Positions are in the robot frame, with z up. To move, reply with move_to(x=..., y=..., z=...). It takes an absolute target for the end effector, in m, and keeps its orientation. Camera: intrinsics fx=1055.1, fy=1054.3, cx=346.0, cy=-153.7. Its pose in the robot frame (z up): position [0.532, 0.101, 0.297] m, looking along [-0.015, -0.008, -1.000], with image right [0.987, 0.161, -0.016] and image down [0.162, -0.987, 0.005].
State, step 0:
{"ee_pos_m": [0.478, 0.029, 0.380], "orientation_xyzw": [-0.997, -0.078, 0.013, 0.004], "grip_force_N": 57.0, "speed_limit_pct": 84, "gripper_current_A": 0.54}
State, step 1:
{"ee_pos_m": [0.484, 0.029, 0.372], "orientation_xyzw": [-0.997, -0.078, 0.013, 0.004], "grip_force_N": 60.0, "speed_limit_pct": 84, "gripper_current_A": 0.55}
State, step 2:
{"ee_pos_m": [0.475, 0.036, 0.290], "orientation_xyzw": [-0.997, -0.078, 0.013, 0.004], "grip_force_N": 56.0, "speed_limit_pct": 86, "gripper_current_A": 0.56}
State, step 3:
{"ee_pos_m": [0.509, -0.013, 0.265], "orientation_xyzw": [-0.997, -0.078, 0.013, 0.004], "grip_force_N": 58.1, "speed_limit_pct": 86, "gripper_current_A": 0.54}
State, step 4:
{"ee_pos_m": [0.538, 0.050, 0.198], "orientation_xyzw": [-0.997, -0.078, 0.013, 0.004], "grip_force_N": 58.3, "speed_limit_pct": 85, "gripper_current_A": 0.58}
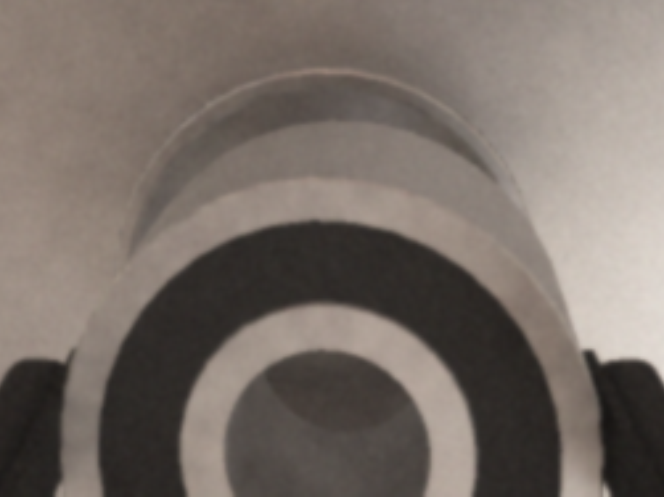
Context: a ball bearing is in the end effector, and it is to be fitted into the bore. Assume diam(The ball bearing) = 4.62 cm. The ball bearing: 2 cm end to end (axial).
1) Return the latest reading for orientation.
[-0.997, -0.078, 0.013, 0.004]
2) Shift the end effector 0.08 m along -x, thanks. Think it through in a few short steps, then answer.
Now at [0.538, 0.050, 0.198]
Move by [-0.080, 0.000, 0.000]
x: 0.538 - 0.080 = 0.458
y: 0.050 + 0.000 = 0.050
z: 0.198 + 0.000 = 0.198
Answer: move_to(x=0.458, y=0.050, z=0.198)
